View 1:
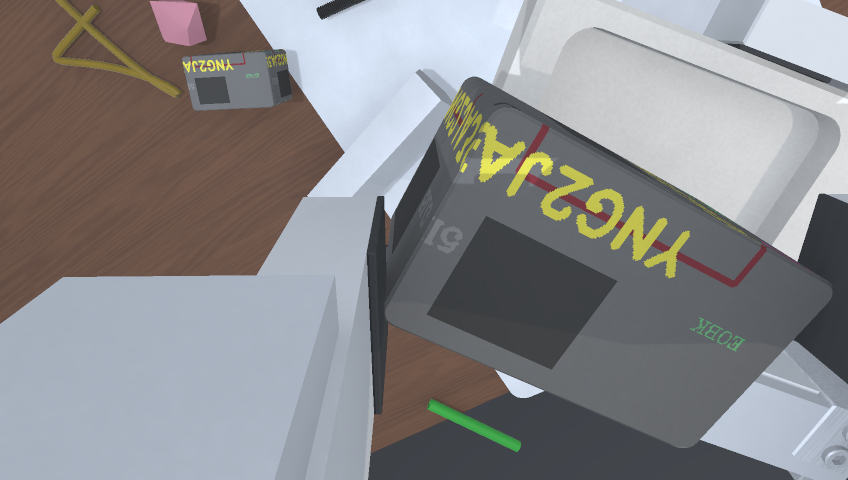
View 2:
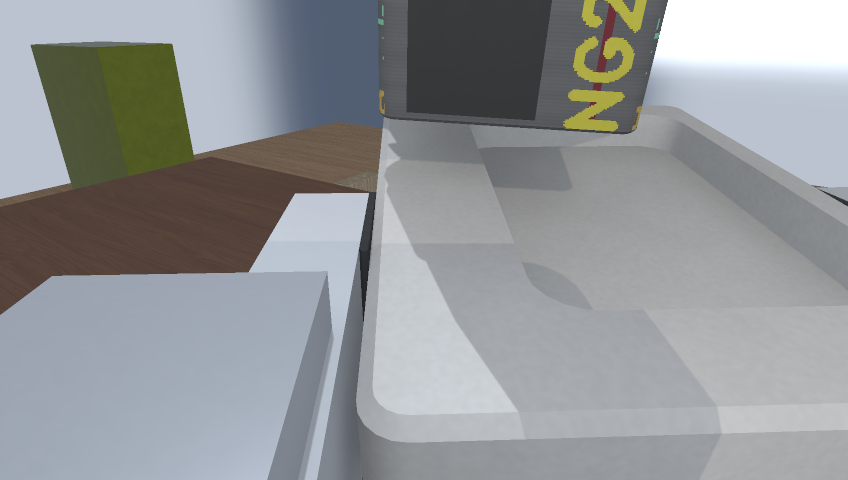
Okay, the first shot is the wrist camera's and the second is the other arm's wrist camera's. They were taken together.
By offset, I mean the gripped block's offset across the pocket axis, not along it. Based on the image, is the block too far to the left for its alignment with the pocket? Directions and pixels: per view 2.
Yes
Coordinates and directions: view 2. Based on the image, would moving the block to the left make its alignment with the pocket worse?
Yes
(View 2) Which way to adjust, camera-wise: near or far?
Near.
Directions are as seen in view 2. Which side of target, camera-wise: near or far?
Far.
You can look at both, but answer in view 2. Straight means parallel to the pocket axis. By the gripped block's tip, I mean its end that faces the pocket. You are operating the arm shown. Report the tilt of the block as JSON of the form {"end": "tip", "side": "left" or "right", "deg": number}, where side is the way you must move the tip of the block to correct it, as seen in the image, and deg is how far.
{"end": "tip", "side": "right", "deg": 2}
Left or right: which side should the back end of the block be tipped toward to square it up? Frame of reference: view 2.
Left
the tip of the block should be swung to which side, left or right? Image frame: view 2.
right
